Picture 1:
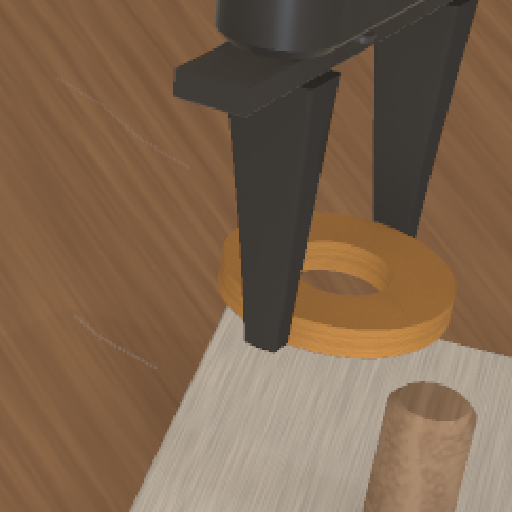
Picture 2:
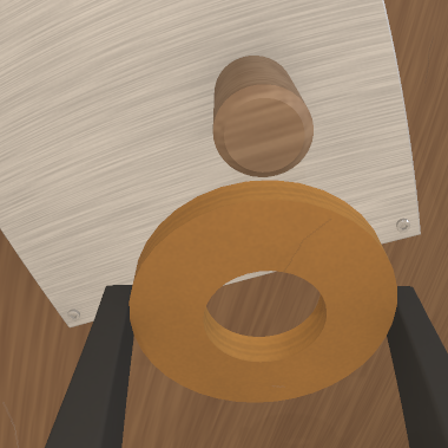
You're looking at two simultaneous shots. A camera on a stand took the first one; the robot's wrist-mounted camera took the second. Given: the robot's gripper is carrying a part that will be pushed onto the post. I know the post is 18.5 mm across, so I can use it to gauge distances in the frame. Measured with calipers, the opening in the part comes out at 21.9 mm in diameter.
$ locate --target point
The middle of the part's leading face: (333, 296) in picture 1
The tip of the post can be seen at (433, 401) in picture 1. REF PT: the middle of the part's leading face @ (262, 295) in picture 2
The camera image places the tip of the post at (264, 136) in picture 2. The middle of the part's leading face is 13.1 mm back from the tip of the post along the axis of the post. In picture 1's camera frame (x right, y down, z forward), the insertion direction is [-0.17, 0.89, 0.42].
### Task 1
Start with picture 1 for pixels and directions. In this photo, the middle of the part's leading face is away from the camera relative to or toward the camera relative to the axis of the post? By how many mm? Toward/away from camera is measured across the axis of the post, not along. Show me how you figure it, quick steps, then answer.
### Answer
Picture 1: leading end at (333, 296), post at (433, 401)
Picture 2: leading end at (262, 295), post at (264, 136)
Let g be the gap along the axis, d the offset away from picture 1's camera, and s the offset to the right in picture 1
s ≈ -24.3 mm
In picture 1 it looks 15.9 mm out along the axis: 0.86 g + 0.51 d + 0.01 s = 15.9
In picture 2 it looks -6.7 mm across the axis (right is positive): -0.99 d - 0.13 s = -6.7
Solving: g = 12.9 mm, d = 10.0 mm
Answer: away, 10.0 mm
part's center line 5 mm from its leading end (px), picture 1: (338, 275)
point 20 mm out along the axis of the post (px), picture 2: (276, 185)
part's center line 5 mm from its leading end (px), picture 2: (264, 313)
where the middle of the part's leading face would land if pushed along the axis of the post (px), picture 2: (258, 255)
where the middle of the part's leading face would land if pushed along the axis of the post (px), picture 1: (322, 351)

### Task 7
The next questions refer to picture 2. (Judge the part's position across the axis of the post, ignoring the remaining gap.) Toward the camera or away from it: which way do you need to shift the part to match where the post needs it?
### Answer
Toward

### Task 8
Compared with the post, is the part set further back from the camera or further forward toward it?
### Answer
Further back
